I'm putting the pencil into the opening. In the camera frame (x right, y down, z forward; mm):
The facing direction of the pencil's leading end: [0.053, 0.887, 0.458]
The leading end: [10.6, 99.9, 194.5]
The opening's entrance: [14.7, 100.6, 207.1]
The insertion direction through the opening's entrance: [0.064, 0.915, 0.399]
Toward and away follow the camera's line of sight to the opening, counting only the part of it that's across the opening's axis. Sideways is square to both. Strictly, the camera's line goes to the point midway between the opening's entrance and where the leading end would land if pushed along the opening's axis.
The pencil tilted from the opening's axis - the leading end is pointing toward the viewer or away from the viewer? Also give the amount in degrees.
4° away

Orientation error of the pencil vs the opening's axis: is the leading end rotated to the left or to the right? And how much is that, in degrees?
1° left

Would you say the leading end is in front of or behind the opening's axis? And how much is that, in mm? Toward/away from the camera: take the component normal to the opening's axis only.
11.3 mm in front

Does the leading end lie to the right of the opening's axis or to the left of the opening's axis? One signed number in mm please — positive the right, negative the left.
-3.7
